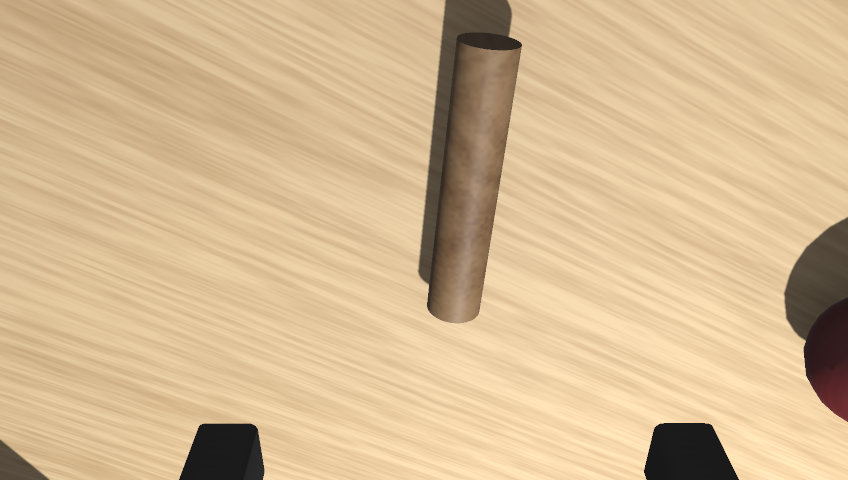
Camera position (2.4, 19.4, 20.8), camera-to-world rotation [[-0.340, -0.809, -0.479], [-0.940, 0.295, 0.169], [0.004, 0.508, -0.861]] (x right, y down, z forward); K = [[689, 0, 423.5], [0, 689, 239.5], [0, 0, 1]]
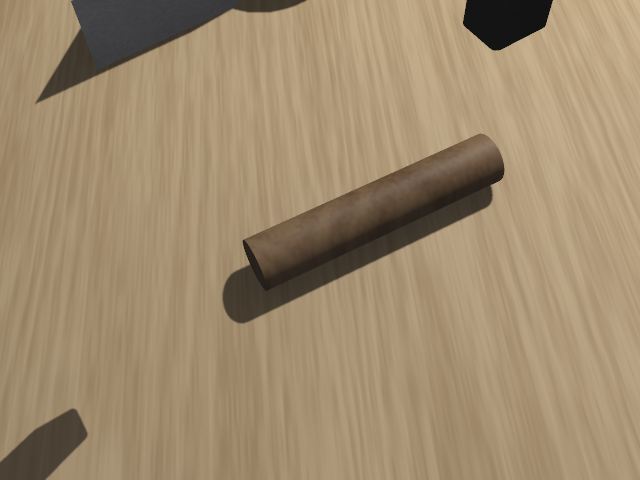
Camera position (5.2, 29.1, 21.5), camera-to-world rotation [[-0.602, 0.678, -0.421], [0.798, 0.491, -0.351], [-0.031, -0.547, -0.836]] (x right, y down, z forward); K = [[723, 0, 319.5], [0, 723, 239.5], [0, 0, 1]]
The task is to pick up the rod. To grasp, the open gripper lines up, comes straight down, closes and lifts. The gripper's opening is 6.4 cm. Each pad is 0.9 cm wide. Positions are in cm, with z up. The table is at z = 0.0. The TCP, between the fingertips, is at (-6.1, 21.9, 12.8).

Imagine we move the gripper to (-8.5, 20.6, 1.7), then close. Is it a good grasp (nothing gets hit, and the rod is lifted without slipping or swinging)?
No

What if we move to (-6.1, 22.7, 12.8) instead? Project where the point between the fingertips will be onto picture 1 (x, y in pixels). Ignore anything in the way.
(410, 459)

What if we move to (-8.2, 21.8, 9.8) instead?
(481, 409)

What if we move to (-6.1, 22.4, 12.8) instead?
(427, 455)

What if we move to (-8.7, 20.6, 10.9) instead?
(549, 451)
